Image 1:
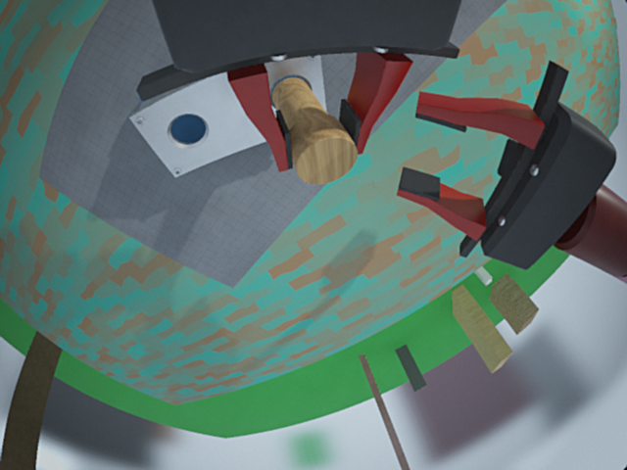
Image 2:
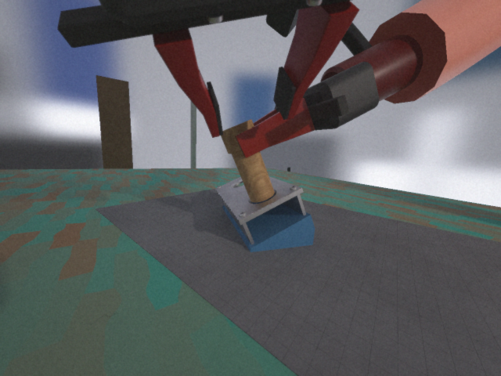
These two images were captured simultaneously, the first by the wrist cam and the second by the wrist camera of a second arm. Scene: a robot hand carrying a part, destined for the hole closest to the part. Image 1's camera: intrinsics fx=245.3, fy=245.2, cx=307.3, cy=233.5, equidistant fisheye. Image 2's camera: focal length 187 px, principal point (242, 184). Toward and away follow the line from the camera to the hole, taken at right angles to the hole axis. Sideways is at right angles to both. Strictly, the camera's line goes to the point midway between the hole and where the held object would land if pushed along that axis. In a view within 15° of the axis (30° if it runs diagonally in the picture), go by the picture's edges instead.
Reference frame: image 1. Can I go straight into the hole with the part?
Yes. It's lined up and straight, so guide it straight in.
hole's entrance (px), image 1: (290, 94)
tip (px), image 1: (290, 94)
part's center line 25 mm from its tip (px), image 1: (301, 113)
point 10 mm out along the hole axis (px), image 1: (294, 101)
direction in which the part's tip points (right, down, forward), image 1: [-0.29, -0.83, 0.47]
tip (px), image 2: (262, 195)
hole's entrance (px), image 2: (262, 196)
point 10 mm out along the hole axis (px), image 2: (258, 186)
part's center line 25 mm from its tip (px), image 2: (253, 172)
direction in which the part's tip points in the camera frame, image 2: [0.36, 0.89, 0.29]
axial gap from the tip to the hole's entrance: 0.2 mm
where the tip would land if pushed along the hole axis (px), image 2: (262, 196)
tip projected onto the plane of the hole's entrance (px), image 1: (290, 94)
